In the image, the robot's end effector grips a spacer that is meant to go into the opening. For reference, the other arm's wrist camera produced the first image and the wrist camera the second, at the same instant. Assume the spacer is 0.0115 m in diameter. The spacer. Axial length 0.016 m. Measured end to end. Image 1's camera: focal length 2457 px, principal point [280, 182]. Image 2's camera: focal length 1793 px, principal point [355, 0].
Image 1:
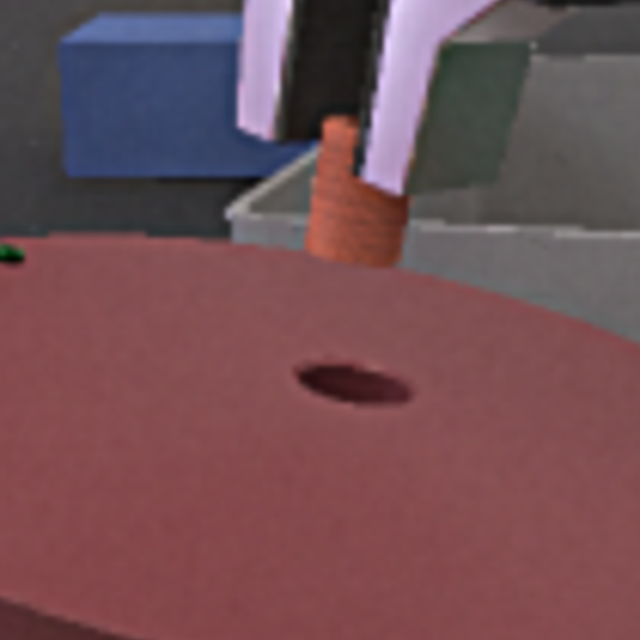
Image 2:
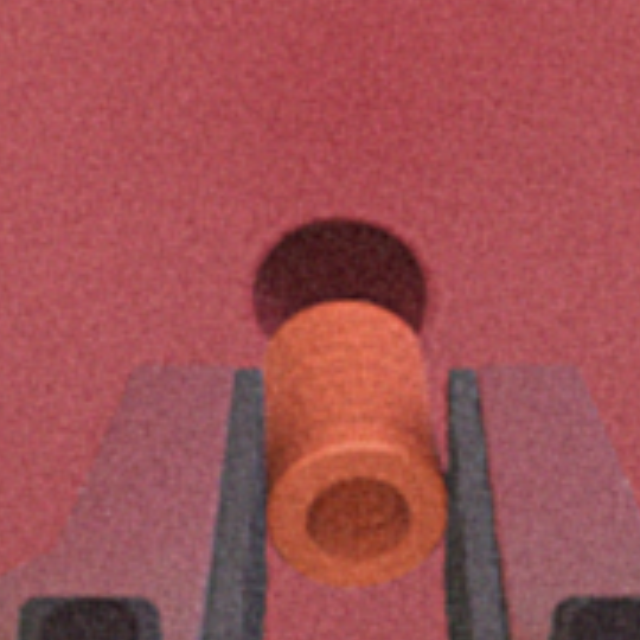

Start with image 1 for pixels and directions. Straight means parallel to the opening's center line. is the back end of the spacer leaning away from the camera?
yes
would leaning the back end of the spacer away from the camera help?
no
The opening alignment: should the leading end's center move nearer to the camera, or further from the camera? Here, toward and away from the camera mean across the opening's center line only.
further
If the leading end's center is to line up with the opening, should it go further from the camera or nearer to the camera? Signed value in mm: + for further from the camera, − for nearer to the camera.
2.7
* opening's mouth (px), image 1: [355, 381]
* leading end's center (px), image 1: [352, 254]
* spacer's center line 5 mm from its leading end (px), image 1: [359, 213]
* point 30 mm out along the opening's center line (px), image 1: [395, 143]
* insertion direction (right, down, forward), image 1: [-0.15, 0.95, 0.27]
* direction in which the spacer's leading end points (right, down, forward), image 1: [-0.15, 0.97, 0.17]
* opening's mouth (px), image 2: [340, 302]
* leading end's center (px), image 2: [342, 371]
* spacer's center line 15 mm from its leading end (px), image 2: [357, 513]
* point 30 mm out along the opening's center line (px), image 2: [336, 537]
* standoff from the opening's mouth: 16.5 mm
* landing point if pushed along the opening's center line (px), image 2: [343, 259]
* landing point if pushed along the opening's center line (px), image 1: [331, 385]
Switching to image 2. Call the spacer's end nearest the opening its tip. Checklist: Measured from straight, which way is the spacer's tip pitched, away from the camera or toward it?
The tip is pitched 4° toward the camera.
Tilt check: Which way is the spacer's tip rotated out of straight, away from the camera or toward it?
The tip is rotated 4° toward the camera.
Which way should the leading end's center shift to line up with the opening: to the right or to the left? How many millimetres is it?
left, 0.2 mm
